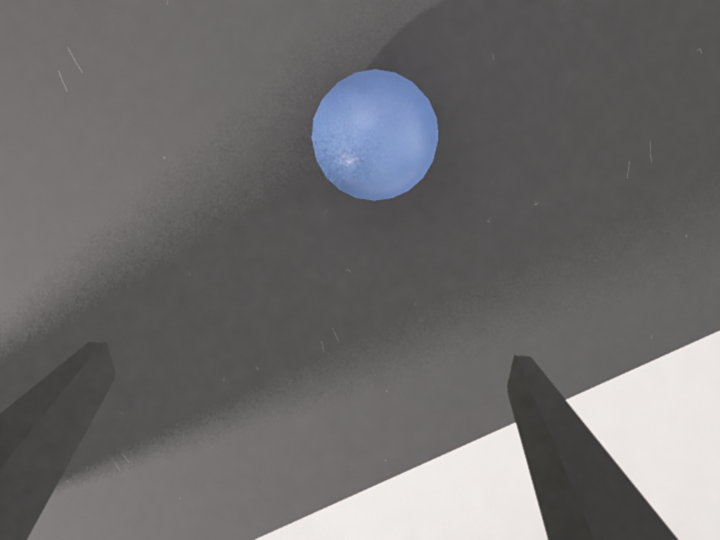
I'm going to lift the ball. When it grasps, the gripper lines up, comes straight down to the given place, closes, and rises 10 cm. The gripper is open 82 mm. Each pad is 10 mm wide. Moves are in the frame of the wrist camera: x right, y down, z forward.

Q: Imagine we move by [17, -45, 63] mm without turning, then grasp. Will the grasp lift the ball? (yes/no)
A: no

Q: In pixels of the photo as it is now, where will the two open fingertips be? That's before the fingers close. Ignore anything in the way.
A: [255, 189] and [505, 196]

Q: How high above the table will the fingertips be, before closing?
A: 34 mm

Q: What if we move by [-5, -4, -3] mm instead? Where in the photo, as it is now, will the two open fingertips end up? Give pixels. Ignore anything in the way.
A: [80, 338] and [491, 351]
